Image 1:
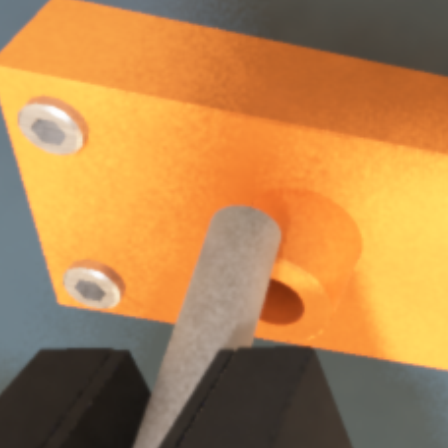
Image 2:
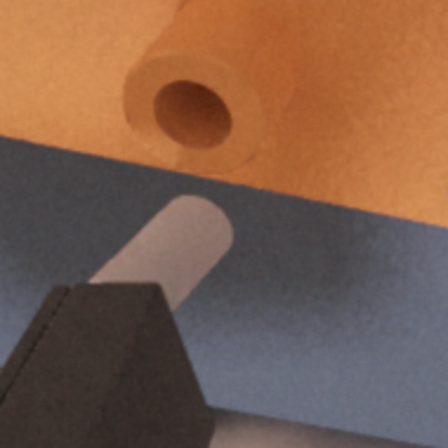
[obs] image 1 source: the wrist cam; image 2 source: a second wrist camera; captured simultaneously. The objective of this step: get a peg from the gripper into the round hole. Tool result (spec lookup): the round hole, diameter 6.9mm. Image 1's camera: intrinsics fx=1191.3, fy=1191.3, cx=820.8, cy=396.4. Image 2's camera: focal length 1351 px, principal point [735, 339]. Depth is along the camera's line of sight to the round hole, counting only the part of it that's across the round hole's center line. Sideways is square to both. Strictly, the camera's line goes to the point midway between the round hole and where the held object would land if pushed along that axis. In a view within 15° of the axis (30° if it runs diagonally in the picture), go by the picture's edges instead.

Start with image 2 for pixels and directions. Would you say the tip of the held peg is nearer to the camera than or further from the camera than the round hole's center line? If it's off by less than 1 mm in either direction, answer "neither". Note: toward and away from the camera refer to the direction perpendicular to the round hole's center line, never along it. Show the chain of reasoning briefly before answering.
Image 2: tip at [198, 226], round hole at [192, 115]
Image 1: tip at [246, 230], round hole at [271, 301]
Let g be the gap along the axis, d the offset away from image 2's camera, and s the offset to the right in image 2
s ≈ 5.6 mm
In image 2 it looks 8.2 mm out along the axis: 0.57 g + 0.82 d - 0.03 s = 8.2
In image 1 it looks -5.4 mm out along the axis: 0.73 g - 0.68 d - 0.05 s = -5.4
Solving: g = 1.5 mm, d = 9.2 mm
Final answer: Further
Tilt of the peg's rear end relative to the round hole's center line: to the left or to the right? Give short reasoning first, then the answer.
Tip at [198, 226]
10 mm back along its center line: [144, 283]
If it were straight, that would be at [160, 288]
The difference has a component of 16.0 px to the left
At about 12.41 px/mm, that's 16.0 / 12.41 = 1.3 mm
Its rear end leans asin(1.3 / 10) = 7° that way, so its tip points to the right
Final answer: Left
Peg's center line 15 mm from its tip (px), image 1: [213, 336]
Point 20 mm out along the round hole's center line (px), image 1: [201, 439]
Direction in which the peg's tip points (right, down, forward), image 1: [-0.12, -0.74, 0.66]
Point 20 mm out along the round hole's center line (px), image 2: [105, 237]
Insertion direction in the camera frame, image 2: [0.01, -0.60, 0.80]
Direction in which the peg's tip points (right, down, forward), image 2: [0.14, -0.56, 0.82]
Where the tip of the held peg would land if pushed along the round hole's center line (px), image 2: [204, 218]
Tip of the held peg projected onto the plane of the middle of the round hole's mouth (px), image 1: [251, 221]
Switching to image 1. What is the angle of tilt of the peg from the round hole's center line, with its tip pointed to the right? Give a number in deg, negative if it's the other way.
-8
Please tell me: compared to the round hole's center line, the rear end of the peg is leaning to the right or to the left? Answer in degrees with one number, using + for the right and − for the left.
8
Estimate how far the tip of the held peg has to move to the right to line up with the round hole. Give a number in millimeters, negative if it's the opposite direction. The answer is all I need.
5.2
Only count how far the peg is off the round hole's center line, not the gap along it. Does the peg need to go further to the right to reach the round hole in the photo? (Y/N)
Y
